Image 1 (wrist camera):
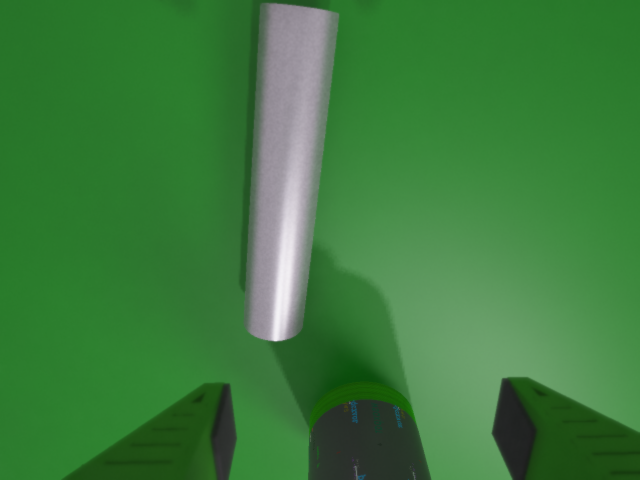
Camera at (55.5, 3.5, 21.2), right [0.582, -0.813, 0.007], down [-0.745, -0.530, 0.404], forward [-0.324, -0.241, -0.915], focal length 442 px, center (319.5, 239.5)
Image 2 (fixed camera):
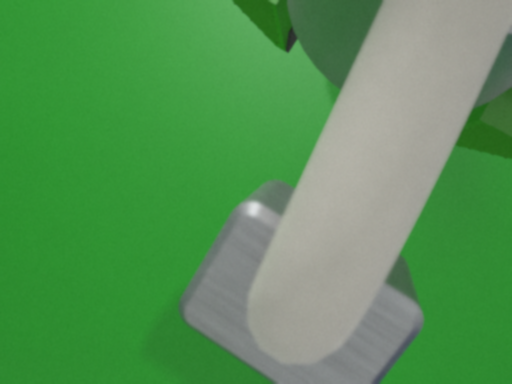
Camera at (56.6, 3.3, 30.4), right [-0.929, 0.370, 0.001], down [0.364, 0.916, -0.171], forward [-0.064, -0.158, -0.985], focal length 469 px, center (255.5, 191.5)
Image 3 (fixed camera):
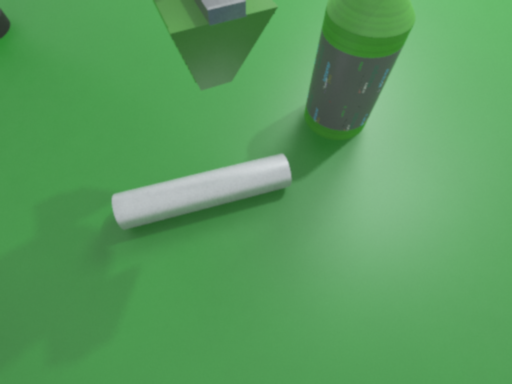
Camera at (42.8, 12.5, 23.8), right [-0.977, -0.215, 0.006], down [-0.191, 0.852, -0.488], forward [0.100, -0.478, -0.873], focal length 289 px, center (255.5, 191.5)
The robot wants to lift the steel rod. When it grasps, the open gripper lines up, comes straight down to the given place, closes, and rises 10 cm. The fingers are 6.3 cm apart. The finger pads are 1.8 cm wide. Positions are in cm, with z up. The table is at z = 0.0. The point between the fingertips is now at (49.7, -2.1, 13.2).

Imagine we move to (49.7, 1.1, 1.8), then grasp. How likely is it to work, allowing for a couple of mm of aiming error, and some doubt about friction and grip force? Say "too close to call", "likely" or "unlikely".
too close to call
